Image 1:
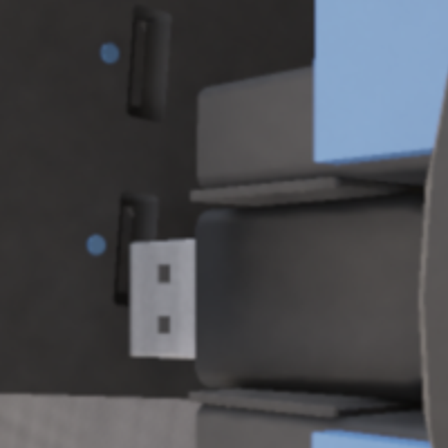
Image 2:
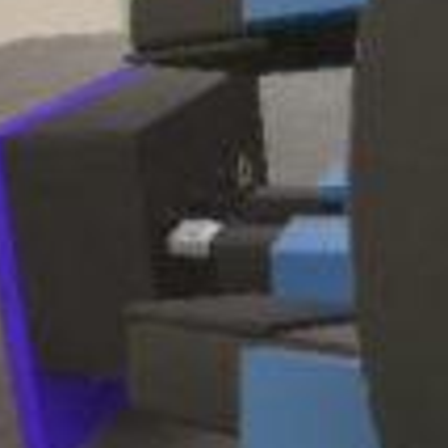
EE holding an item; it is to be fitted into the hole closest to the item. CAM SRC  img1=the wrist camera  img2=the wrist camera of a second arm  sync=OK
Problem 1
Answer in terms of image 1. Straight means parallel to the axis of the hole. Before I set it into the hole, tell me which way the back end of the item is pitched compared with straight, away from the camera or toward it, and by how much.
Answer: Away from the camera by 4°

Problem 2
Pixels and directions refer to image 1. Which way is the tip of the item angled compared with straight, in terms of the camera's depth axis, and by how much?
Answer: Toward the camera, 4°

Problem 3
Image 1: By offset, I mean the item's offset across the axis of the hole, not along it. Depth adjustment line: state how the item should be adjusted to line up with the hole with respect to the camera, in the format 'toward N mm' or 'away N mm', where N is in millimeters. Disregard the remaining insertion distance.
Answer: away 1.5 mm

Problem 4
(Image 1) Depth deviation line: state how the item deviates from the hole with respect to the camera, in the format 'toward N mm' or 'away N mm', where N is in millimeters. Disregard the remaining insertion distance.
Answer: toward 1.5 mm

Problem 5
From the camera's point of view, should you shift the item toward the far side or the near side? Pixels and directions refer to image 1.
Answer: The far side

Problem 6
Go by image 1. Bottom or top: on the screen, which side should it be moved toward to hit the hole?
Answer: top

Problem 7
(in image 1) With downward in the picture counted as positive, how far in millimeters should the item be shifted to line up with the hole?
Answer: -5.4 mm

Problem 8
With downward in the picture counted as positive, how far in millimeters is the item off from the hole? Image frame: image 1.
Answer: +5.4 mm

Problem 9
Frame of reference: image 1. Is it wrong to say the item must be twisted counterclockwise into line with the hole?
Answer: Yes
